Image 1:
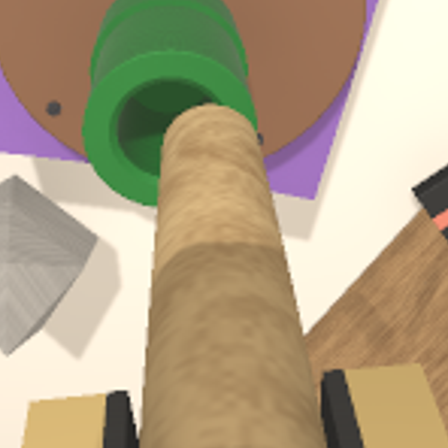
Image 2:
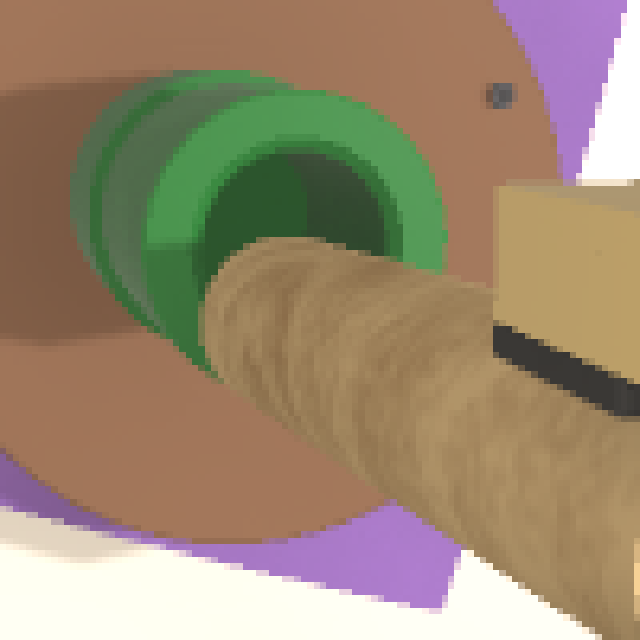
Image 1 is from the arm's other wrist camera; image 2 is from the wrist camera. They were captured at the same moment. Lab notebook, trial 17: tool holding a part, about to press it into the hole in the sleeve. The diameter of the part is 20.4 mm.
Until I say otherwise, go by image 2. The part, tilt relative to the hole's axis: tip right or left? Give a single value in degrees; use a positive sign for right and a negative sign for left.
-4

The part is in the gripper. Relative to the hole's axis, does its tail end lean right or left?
right

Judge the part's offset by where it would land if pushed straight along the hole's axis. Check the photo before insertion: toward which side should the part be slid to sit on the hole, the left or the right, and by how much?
The right, 3 mm

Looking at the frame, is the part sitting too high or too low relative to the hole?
Too low
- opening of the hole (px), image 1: (170, 133)
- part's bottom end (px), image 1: (210, 150)
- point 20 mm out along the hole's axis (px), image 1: (170, 172)
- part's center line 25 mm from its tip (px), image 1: (214, 196)
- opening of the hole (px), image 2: (298, 246)
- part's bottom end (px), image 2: (285, 321)
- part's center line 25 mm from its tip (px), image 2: (354, 353)
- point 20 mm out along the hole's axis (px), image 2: (340, 266)
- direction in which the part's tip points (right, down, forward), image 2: [-0.23, 0.02, 0.97]
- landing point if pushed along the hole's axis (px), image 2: (276, 314)
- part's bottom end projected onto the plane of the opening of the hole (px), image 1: (209, 140)
